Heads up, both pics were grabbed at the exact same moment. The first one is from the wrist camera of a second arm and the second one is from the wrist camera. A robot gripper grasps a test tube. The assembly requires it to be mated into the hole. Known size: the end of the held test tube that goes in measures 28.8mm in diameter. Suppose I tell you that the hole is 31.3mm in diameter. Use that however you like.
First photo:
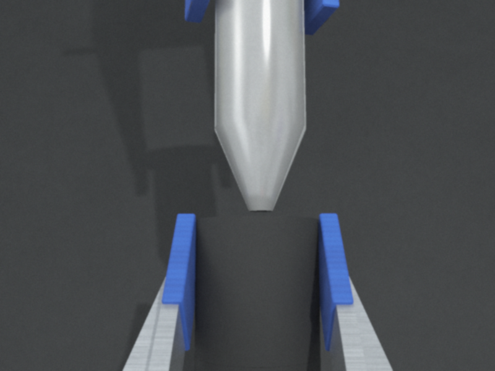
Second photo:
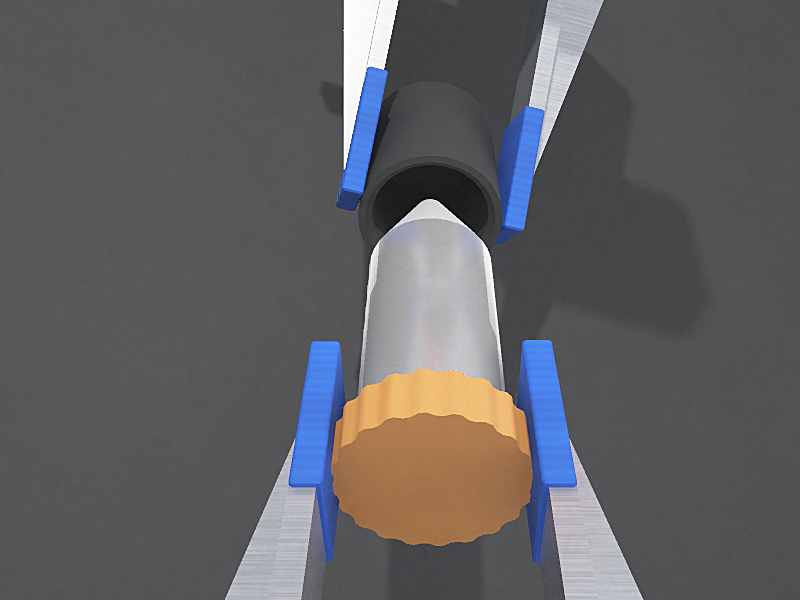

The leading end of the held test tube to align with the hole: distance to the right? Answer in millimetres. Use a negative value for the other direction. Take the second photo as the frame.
0.0

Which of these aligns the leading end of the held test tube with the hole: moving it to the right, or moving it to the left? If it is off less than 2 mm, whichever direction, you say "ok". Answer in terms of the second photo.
ok

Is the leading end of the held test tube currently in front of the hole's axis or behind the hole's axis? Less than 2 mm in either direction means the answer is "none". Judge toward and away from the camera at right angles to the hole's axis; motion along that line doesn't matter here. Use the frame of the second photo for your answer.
in front

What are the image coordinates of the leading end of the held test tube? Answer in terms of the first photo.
(260,211)

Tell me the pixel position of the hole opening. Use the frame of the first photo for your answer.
(257,220)

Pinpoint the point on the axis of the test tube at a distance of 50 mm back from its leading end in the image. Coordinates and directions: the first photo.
(259,56)

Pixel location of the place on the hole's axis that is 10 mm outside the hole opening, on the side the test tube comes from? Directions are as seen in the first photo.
(257,188)

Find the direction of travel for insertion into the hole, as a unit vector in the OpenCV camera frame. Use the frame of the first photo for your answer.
[0.00, 0.99, -0.13]

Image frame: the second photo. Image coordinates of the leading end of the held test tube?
(430,211)

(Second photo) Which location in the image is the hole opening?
(430,220)

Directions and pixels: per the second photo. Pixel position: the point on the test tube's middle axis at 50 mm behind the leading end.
(431,336)

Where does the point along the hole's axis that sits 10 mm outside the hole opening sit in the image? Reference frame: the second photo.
(430,241)

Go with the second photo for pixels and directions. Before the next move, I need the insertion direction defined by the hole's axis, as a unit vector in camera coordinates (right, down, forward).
[0.03, -0.62, 0.78]

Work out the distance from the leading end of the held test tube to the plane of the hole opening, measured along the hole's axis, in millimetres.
2.5 mm

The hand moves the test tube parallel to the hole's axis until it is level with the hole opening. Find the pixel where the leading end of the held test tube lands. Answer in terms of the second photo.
(430,206)

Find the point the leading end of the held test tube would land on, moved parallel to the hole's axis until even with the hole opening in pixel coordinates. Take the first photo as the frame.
(260,219)

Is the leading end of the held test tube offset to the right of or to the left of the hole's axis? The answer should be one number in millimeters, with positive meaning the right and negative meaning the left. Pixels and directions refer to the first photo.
1.2

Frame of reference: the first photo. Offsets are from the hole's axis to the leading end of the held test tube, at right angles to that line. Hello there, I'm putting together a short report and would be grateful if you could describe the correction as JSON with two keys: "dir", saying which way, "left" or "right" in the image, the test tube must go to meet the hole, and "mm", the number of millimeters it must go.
{"dir": "left", "mm": 1.2}
